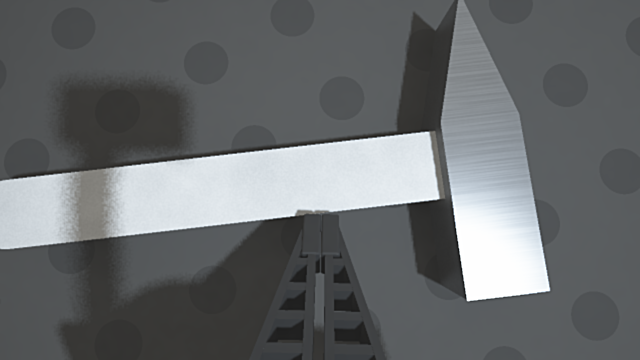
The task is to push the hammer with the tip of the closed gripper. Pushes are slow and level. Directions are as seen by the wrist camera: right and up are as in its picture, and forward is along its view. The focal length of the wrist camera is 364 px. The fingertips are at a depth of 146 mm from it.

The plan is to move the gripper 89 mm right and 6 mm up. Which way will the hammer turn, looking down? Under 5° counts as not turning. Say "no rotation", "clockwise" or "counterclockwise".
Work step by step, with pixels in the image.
The push goes from (321, 224) to (544, 208).
In the image, it goes mostly right.
The center of mass is at (448, 174). Projected to the push's height, it's at (458, 170).
The push's line passes below the center of mass.
Pushing right, below the center of mass, turns it counterclockwise.
Answer: counterclockwise
